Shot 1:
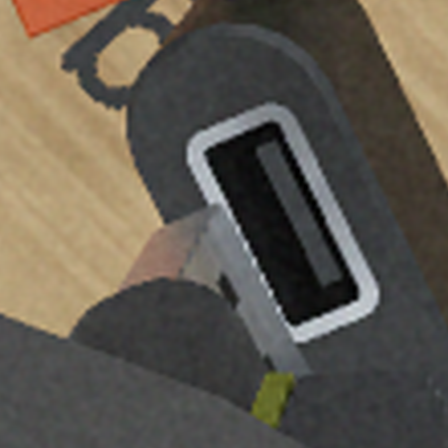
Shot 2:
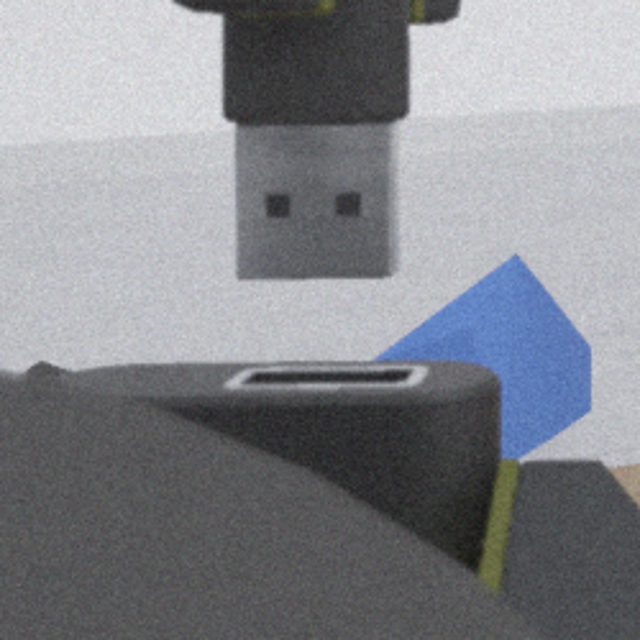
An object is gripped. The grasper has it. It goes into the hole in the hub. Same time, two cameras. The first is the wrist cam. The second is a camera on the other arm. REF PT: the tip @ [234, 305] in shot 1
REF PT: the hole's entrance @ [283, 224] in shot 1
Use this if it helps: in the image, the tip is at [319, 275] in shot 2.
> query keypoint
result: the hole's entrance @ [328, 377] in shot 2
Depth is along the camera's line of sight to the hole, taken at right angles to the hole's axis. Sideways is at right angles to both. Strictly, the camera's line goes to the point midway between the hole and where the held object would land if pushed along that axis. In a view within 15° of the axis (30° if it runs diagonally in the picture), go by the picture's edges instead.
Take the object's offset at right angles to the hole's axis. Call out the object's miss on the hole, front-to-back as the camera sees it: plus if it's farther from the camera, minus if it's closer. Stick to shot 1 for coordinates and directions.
+2 mm
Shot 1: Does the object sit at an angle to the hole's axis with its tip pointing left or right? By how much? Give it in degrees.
0°
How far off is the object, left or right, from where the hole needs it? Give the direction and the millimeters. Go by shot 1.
1 mm left
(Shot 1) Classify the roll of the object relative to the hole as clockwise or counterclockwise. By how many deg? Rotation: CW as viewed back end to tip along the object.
2° counterclockwise
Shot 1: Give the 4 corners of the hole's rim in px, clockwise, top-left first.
[200, 149], [276, 117], [364, 298], [289, 329]
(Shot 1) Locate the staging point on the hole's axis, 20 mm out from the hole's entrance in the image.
[214, 375]
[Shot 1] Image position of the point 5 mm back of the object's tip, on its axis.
[215, 344]
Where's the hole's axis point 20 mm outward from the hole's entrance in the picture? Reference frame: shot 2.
[326, 114]
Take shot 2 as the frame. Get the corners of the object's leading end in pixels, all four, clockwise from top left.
[234, 281], [249, 273], [400, 270], [393, 278]
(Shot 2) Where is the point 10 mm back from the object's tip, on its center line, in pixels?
[318, 147]
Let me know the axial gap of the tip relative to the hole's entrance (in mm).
7
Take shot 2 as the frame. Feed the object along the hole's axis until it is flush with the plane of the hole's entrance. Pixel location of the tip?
[320, 371]
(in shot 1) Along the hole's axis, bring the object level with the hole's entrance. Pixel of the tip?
[258, 253]
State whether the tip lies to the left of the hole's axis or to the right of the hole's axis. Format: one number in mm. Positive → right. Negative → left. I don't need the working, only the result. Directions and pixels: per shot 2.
-1
